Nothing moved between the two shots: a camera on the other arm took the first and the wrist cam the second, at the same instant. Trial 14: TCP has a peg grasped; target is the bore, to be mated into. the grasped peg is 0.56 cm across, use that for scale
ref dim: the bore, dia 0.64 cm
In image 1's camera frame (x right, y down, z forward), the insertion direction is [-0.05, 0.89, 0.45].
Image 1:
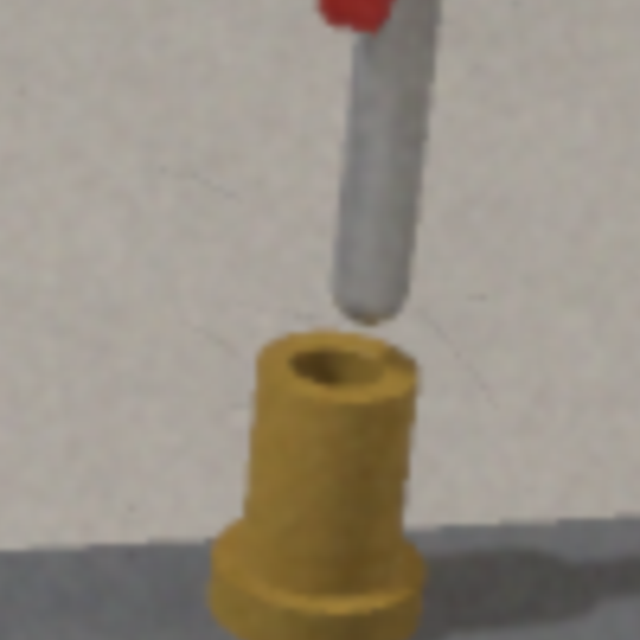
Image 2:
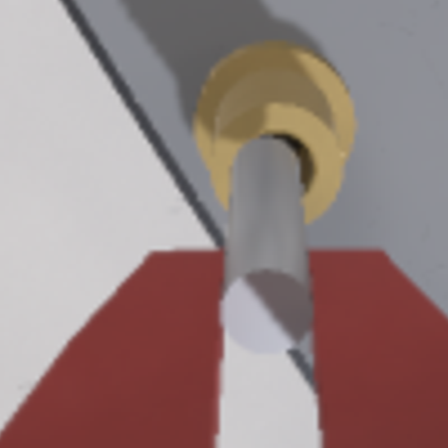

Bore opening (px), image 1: [338, 365]
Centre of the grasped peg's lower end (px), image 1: [366, 321]
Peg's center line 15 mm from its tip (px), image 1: [387, 121]
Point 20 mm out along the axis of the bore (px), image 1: [365, 100]
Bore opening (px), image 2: [276, 168]
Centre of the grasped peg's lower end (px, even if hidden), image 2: [265, 162]
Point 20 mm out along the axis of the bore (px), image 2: [279, 238]
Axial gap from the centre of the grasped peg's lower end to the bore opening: 3 mm
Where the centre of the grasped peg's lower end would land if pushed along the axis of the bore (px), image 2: [265, 152]
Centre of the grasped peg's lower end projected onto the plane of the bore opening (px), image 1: [361, 364]
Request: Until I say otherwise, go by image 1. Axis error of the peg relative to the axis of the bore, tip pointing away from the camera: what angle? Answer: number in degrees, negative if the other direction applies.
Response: 0
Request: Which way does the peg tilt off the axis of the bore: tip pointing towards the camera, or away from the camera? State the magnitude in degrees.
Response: 0°
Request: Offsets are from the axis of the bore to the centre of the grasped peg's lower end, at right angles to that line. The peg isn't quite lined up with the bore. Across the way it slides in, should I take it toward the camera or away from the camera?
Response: toward
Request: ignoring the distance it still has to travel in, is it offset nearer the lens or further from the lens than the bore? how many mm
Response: further from the lens, 1 mm
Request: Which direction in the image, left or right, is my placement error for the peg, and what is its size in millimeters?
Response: Right, 2 mm
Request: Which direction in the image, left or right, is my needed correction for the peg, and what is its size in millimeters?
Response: Left, 2 mm
